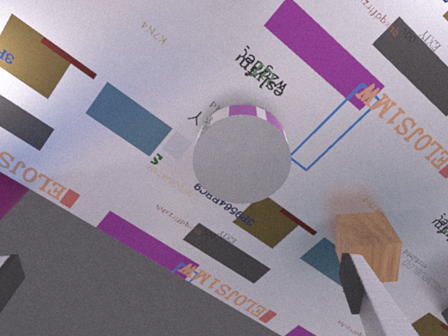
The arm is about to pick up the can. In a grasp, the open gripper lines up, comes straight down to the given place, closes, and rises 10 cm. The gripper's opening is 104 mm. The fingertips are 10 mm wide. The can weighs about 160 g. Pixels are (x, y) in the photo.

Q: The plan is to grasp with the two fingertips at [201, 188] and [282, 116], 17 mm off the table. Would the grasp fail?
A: No
